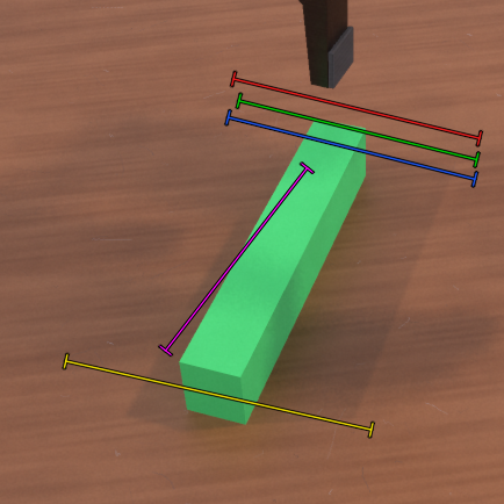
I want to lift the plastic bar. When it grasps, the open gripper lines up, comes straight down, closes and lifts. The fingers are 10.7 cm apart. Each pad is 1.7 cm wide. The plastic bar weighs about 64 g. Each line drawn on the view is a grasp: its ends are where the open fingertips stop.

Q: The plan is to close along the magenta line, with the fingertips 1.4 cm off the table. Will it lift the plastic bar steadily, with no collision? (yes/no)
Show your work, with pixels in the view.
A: Open fingertips: (165, 350) and (307, 168)
Way in: a finger hits the plastic bar at (300, 146).
Answer: no
